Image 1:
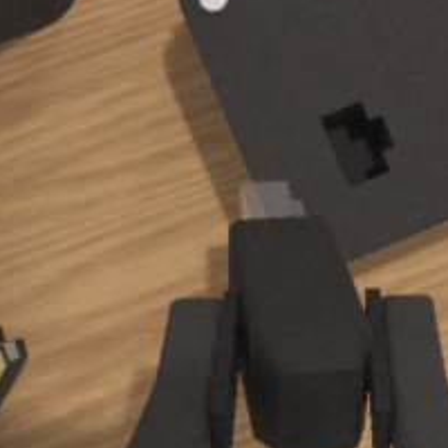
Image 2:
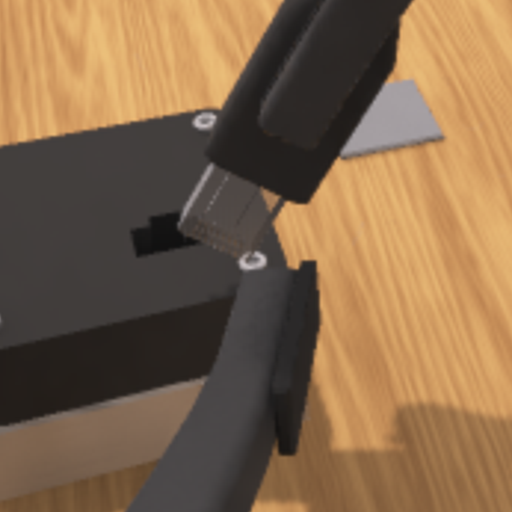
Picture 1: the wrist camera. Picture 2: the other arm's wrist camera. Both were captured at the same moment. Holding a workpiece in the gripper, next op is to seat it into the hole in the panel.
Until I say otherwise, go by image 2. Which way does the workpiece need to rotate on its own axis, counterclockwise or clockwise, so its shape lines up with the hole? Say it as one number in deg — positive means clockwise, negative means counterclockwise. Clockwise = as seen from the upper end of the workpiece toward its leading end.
-22
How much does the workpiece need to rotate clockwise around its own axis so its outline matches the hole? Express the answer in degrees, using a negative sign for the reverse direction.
-22
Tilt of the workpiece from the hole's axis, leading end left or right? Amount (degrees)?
left, 31°
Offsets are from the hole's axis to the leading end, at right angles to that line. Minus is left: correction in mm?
-6.9 mm
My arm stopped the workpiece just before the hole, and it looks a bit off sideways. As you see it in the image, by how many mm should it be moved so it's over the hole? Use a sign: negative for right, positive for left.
+6.9 mm
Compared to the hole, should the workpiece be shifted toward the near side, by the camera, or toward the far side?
Toward the far side, 16.7 mm.
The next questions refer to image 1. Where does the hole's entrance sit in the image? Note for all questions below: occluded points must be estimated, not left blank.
[354, 144]
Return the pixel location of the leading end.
[263, 216]
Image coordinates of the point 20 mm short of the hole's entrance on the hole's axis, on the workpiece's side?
[358, 133]
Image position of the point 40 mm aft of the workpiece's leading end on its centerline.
[309, 377]
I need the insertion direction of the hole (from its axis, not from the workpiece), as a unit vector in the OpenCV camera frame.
[-0.03, 0.03, 1.00]
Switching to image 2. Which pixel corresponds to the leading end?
[215, 236]
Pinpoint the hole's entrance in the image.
[170, 235]
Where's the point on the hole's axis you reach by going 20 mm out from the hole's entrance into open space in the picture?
[154, 141]
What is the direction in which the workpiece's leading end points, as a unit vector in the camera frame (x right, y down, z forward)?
[-0.53, 0.75, 0.40]
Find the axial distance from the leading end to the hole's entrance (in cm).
1.33 cm
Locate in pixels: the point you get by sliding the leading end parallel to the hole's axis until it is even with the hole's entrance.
[223, 298]
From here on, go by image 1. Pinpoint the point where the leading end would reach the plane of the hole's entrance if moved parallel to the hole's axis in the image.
[267, 218]
